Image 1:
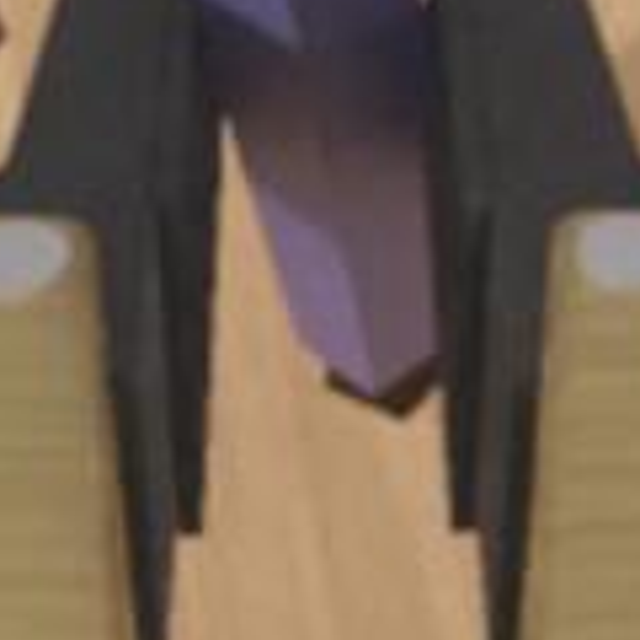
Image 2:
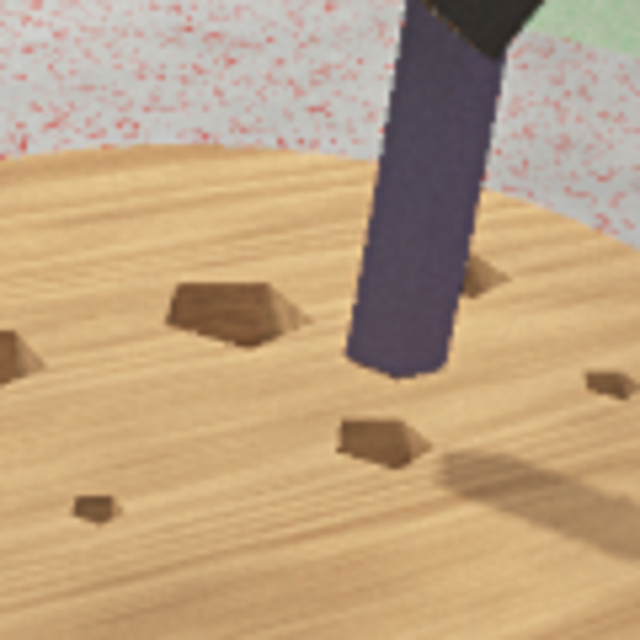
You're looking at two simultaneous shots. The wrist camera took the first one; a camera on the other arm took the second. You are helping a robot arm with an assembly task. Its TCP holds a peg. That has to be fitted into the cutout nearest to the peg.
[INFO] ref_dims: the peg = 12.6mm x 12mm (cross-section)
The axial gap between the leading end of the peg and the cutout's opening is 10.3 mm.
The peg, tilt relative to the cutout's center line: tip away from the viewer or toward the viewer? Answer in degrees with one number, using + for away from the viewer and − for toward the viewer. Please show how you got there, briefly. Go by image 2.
Tip at [391, 362]
30 mm back along its center line: [436, 125]
If it were straight, that would be at [422, 131]
The difference has a component of 9.6 px away from the viewer
At about 2.83 px/mm, that's 9.6 / 2.83 = 3.4 mm
Its top leans asin(3.4 / 30) = 7° that way, so its tip points toward the viewer
Answer: -7
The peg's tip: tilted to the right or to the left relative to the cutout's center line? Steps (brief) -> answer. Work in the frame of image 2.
Tip at [391, 362]
30 mm back along its center line: [436, 125]
If it were straight, that would be at [422, 131]
The difference has a component of 13.1 px to the right
At about 8.65 px/mm, that's 13.1 / 8.65 = 1.5 mm
Its top leans asin(1.5 / 30) = 3° that way, so its tip points to the left
Answer: left
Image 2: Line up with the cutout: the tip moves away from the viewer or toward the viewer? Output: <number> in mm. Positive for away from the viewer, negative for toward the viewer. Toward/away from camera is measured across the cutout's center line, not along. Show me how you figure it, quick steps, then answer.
Tip at [391, 362], cutout at [382, 441]
Gap along the axis ≈ 10.3 mm
Pushed straight in, it lands at [381, 434]
Its miss has a component of 6.6 px away from the viewer
Scale that way ≈ 4.08 px/mm
Offset = 6.6 / 4.08 = 1.6 mm
Answer: -1.6
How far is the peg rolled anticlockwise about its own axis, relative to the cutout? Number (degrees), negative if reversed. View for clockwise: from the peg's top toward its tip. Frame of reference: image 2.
-11
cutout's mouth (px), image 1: [389, 350]
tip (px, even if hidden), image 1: [374, 322]
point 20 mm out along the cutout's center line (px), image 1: [396, 304]
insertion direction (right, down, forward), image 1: [0.02, 0.37, 0.93]
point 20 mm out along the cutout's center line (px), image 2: [403, 297]
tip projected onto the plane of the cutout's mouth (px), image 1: [371, 345]
